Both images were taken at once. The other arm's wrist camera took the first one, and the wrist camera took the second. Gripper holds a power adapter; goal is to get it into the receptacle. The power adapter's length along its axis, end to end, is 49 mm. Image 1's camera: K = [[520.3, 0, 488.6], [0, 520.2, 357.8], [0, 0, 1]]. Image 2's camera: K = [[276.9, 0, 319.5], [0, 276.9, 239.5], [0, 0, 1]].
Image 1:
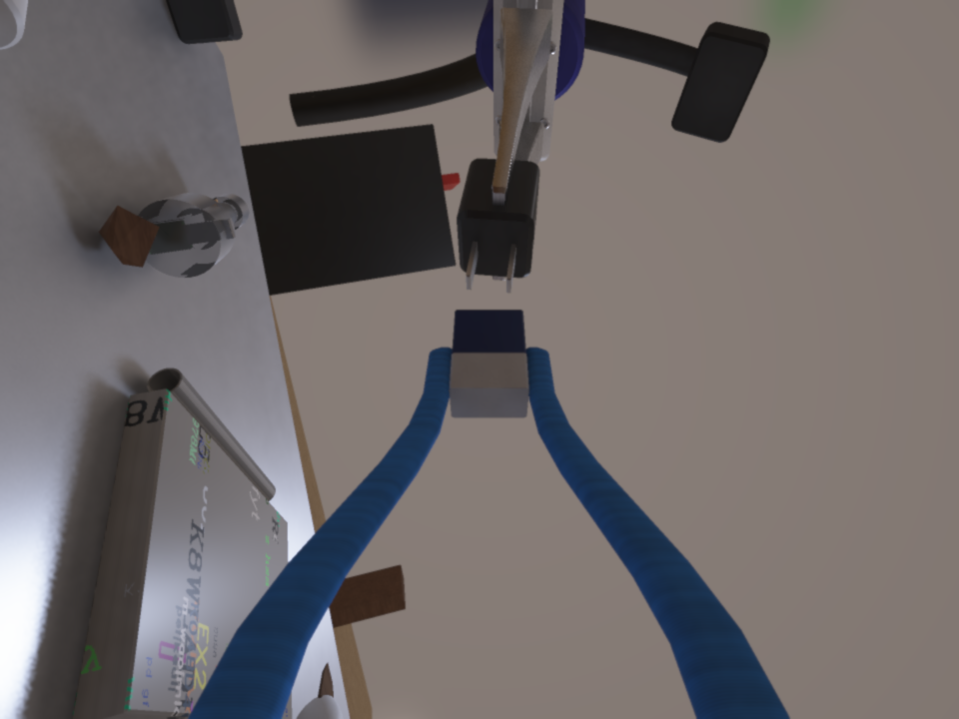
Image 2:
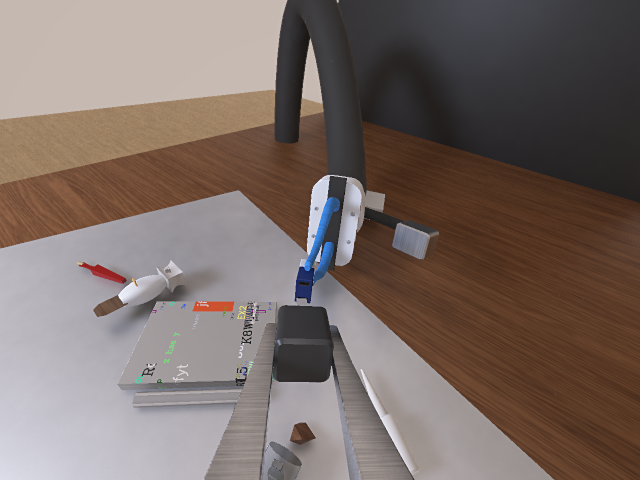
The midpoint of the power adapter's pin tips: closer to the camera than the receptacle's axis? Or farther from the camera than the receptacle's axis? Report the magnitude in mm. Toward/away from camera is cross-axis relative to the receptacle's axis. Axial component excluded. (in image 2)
0 mm
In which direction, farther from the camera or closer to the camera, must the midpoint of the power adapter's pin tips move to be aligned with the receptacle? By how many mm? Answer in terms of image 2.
0 mm
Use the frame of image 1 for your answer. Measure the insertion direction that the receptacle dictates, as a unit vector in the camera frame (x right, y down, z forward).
[0.00, 0.71, -0.70]
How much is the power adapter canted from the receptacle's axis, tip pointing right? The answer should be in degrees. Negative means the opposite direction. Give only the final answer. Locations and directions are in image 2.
-7
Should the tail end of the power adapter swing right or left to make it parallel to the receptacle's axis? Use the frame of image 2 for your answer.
Left
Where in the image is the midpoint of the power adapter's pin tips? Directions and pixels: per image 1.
(488, 285)
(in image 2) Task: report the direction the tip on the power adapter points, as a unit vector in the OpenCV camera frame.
[-0.09, -0.30, 0.95]
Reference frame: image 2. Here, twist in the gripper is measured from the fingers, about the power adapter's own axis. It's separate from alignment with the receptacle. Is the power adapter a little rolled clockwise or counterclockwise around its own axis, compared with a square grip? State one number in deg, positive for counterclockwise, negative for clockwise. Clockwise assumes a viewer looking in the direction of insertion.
0
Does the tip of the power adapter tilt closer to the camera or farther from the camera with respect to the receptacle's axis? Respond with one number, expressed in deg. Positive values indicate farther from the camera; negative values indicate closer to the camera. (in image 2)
7
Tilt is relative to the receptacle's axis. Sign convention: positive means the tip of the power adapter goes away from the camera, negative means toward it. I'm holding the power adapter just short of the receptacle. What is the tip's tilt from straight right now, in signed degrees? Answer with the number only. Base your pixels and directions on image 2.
7
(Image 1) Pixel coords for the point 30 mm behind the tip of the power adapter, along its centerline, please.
(498, 223)
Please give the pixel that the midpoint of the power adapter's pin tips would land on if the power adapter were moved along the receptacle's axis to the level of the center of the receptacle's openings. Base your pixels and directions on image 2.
(303, 291)
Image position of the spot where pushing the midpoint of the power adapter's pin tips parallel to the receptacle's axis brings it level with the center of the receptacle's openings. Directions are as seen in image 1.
(488, 323)
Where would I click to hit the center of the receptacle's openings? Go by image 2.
(303, 291)
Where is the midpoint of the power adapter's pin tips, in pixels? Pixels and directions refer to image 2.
(300, 308)
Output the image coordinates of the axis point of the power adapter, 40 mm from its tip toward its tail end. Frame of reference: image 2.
(302, 350)
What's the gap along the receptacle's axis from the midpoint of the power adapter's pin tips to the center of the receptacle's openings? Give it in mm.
18 mm
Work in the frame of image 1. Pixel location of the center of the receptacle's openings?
(489, 324)
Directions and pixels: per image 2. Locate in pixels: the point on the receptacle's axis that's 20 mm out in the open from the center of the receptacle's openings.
(300, 309)
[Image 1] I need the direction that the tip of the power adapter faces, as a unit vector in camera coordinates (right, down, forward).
[-0.12, 0.79, -0.60]
